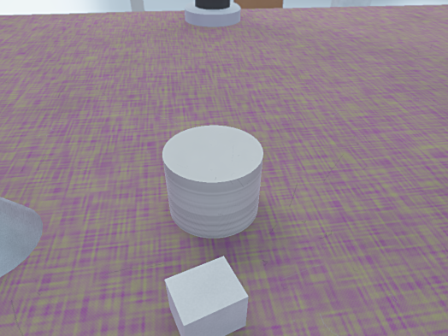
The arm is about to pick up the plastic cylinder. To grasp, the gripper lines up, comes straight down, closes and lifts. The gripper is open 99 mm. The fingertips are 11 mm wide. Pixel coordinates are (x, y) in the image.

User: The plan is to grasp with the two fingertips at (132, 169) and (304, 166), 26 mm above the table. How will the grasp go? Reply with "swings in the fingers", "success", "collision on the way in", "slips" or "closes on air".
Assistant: success
